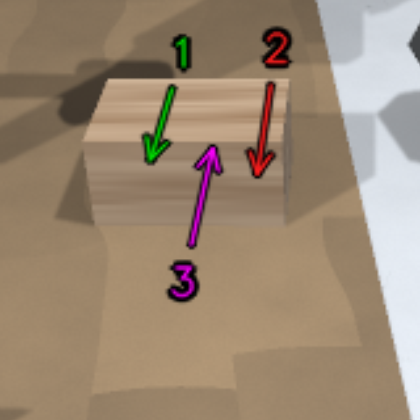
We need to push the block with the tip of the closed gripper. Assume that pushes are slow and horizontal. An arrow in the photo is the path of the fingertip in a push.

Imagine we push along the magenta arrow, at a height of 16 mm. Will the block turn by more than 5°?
Yes.
